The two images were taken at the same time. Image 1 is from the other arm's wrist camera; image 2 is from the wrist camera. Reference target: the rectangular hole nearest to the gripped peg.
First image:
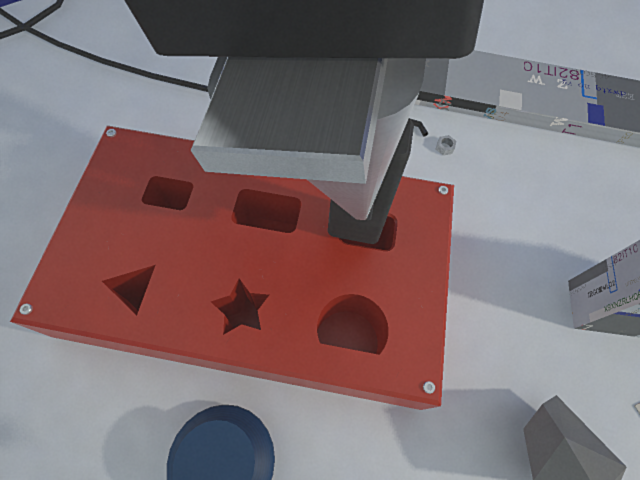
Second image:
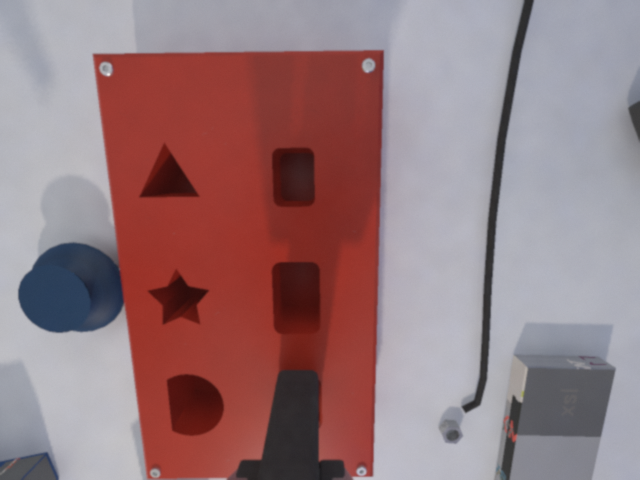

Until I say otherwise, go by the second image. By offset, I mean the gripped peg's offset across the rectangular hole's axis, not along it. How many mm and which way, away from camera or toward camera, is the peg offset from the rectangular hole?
5.9 mm toward the camera.

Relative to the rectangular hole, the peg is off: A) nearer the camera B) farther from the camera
A

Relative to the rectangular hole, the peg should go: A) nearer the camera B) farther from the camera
B

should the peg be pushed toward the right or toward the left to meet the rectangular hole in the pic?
toward the right

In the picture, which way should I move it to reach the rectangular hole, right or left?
right
